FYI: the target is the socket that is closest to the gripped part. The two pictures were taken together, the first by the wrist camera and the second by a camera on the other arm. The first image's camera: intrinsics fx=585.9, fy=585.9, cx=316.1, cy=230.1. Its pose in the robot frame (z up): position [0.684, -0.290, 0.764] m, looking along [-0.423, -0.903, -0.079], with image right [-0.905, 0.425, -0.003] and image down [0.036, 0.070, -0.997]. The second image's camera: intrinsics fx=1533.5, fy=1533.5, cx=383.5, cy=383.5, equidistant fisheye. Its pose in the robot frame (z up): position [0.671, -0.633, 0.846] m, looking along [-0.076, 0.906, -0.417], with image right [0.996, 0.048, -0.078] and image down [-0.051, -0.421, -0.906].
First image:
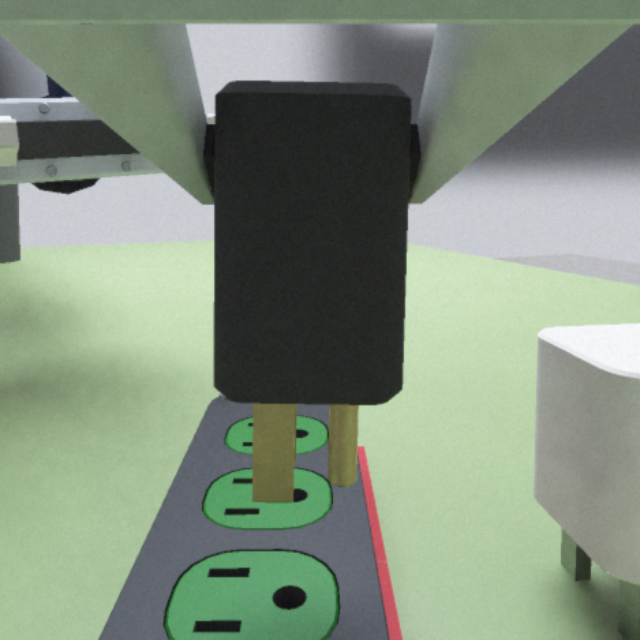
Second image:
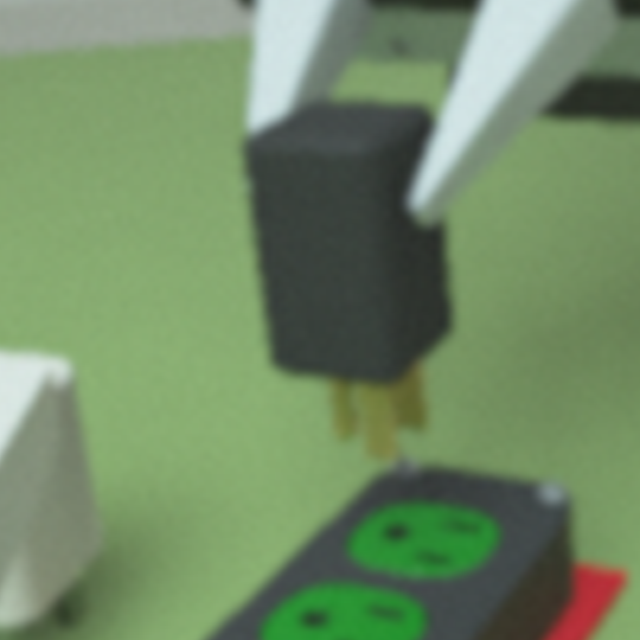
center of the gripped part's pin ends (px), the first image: [306, 480]
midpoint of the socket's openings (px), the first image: [254, 597]
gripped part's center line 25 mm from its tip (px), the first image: [309, 332]
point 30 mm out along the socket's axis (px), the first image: [252, 423]
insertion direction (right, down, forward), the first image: [0.00, 1.00, 0.08]
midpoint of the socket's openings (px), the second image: [423, 538]
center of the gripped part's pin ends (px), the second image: [374, 440]
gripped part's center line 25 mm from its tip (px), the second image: [360, 317]
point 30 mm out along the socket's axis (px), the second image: [413, 397]
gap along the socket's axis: 19.9 mm
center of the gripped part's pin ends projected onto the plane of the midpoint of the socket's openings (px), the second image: [382, 531]
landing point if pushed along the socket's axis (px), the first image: [307, 595]
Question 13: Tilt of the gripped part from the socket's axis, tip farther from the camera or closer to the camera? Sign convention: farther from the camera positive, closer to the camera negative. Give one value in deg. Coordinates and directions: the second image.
-0.6
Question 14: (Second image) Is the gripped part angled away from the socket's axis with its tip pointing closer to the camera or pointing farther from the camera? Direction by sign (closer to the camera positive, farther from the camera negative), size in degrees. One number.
0.6
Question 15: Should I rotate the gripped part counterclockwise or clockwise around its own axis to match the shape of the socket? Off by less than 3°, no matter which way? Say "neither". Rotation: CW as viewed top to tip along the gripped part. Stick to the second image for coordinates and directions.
neither
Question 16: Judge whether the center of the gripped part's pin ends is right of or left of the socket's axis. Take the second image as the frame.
left
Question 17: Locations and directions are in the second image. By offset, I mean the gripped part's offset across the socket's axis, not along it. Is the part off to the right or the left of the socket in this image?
The left
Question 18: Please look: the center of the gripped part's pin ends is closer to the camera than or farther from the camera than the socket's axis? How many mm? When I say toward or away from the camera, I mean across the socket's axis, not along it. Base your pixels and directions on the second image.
4.0 mm farther
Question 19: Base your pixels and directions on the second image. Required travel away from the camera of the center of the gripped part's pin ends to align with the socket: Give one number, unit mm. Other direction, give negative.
-4.0
